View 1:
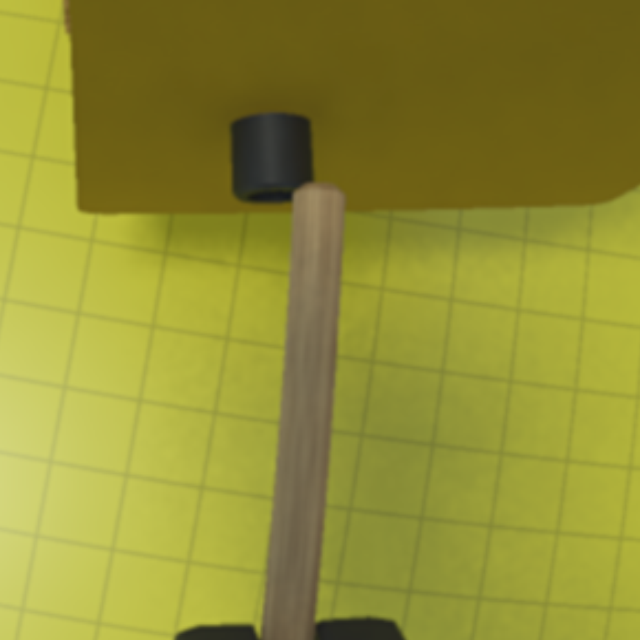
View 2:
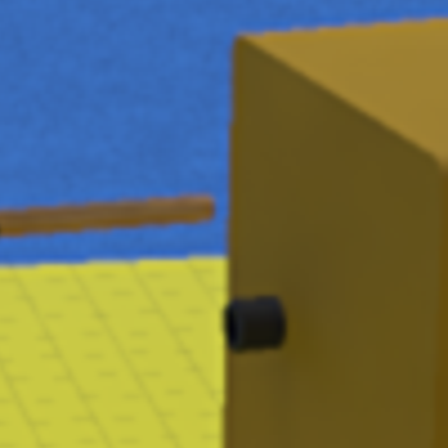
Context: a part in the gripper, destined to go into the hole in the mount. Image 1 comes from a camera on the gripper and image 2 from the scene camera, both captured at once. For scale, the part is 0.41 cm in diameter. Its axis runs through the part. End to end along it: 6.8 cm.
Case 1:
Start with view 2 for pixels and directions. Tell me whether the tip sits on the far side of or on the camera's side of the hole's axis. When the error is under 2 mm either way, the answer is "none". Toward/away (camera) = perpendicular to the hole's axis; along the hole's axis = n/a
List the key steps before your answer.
View 2: tip at [213, 207], hole at [230, 326]
View 1: tip at [319, 187], hole at [273, 196]
Let g be the gap along the axis, d the offset away from view 2's camera, and s the offset downward in view 2
s ≈ -17.6 mm
In view 2 it looks 0.7 mm out along the axis: 0.93 g + 0.37 d + 0.01 s = 0.7
In view 1 it looks 3.8 mm across the axis (right is positive): -0.99 d + 0.16 s = 3.8
Solving: g = 3.6 mm, d = -6.7 mm
Answer: camera's side
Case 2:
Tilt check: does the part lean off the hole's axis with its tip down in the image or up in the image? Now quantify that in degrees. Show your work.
Tip at [213, 207]
30 mm back along its center line: [13, 222]
If it were straight, that would be at [19, 226]
The difference has a component of 5.1 px up in the image
At about 6.97 px/mm, that's 5.1 / 6.97 = 0.7 mm
Its rear end leans asin(0.7 / 30) = 1° that way, so its tip points down in the image
Answer: down, 1 degree
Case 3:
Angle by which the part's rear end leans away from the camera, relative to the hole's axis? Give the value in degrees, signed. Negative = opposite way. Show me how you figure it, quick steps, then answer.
Tip at [213, 207]
30 mm back along its center line: [13, 222]
If it were straight, that would be at [19, 226]
The difference has a component of 6.6 px away from the camera
At about 2.31 px/mm, that's 6.6 / 2.31 = 2.9 mm
Its rear end leans asin(2.9 / 30) = 6° that way, so its tip points towards the camera
Answer: 6
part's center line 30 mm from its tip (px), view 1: [293, 564]
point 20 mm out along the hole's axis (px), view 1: [280, 404]
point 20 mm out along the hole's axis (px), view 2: [104, 341]
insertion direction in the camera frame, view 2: [0.91, -0.07, 0.41]
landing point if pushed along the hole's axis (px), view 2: [235, 205]
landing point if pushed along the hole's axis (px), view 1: [317, 144]
